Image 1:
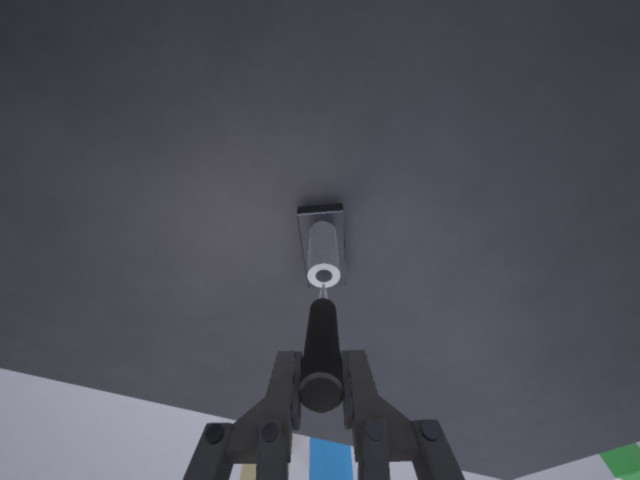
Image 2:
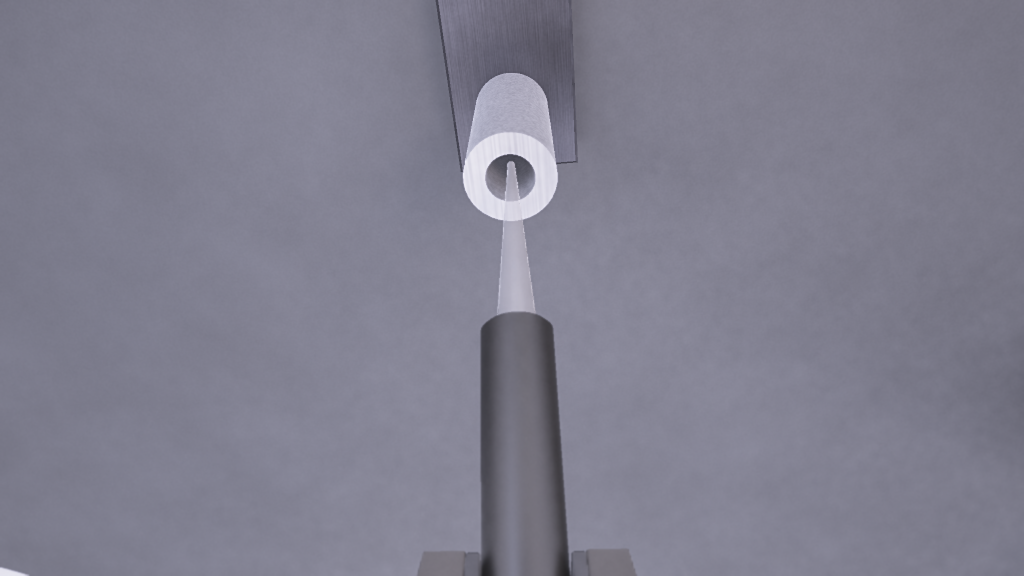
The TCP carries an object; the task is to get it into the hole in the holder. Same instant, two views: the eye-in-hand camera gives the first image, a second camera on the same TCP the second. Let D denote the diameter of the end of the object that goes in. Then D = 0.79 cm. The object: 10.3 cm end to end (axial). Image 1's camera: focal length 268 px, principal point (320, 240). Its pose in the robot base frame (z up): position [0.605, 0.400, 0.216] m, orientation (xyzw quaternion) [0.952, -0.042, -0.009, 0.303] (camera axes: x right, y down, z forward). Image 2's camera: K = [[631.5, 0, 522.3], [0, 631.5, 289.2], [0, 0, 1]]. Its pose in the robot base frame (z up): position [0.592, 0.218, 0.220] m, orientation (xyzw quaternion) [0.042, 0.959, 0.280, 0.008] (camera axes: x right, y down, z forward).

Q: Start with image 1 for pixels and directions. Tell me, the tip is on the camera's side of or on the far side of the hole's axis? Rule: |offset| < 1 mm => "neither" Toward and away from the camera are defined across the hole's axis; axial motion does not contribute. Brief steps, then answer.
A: Image 1: tip at (323, 284), hole at (323, 276)
Image 2: tip at (511, 163), hole at (510, 178)
Let g be the gap along the axis, d the offset away from image 1's camera, and s the offset to the right in image 1
s ≈ -0.4 mm
In image 1 it looks 5.7 mm out along the axis: 0.68 g + 0.73 d = 5.7
In image 2 it looks -3.3 mm out along the axis: 0.38 g - 0.92 d + 0.06 s = -3.3
Solving: g = 3.2 mm, d = 4.9 mm
Final answer: Far side
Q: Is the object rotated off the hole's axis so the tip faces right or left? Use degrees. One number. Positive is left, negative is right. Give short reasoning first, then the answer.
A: Tip at (323, 284)
50 mm back along its center line: (322, 316)
If it were straight, that would be at (325, 352)
The difference has a component of 1.5 px left
At about 1.95 px/mm, that's 1.5 / 1.95 = 0.8 mm
Its tail end leans asin(0.8 / 50) = 1° that way, so its tip points right
Final answer: -1
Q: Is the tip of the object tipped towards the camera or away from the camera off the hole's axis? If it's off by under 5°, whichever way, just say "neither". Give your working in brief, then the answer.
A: If it were straight, the object would be seen about 45° from end-on
It's seen about 18° from end-on
Its tail end leans 45 - 18 = 27° towards the camera, so its tip points away from the camera
Final answer: Away
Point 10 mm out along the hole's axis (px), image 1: (324, 286)
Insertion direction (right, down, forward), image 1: [-0.01, -0.58, 0.82]
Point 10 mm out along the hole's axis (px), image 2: (509, 195)
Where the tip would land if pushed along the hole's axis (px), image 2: (511, 158)
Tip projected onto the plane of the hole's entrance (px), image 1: (323, 281)
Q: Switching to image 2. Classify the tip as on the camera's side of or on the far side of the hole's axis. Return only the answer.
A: Camera's side
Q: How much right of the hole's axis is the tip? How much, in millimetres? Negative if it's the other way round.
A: 0.1
